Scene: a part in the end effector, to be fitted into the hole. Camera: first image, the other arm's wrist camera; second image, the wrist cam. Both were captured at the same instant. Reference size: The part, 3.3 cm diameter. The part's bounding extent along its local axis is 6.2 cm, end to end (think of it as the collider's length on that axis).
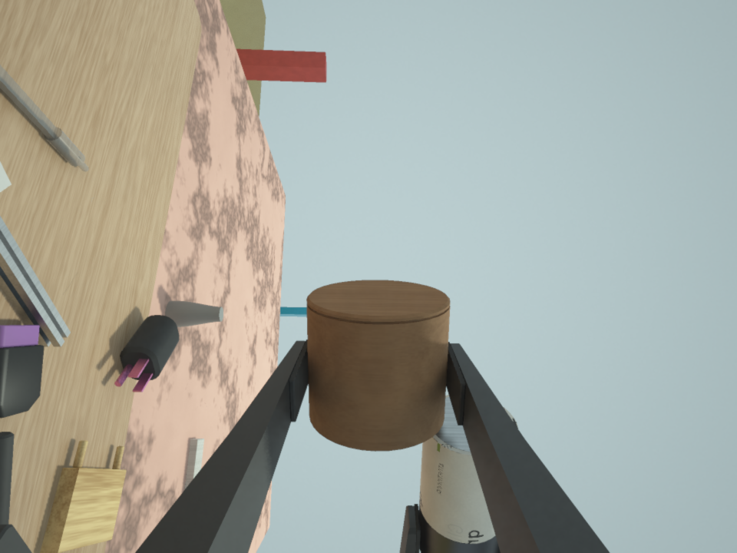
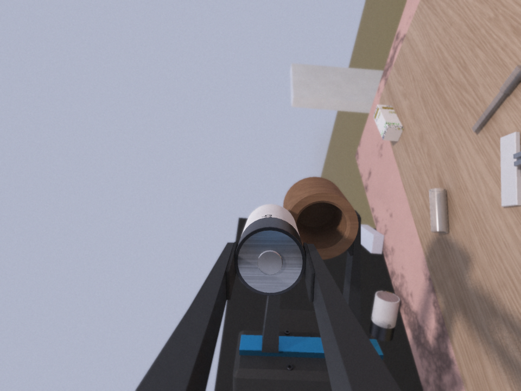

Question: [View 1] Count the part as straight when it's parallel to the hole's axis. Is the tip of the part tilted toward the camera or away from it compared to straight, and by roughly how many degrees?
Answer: Toward the camera, 9°
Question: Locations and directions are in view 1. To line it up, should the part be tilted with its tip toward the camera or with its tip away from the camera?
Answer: Tilt it 9° with its tip away from the camera.
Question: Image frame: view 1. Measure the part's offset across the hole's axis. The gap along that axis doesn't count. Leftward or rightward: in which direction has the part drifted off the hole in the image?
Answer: Rightward
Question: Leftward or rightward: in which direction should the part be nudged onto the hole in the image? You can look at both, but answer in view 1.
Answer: Leftward
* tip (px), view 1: [470, 421]
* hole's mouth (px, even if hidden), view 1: [376, 410]
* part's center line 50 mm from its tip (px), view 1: [459, 522]
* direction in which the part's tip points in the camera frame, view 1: [0.00, -0.93, -0.37]
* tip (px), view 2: [270, 228]
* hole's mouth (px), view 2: [321, 227]
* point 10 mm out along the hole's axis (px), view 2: [324, 233]
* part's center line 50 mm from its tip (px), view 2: [270, 254]
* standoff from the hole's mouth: 3 mm
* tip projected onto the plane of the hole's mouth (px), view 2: [270, 227]
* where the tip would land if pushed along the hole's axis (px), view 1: [470, 413]
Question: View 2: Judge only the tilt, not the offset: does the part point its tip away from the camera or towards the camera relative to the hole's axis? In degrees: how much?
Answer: away, 9 degrees
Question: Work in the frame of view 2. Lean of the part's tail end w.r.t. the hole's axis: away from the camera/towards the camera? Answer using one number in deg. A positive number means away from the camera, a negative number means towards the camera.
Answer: -9
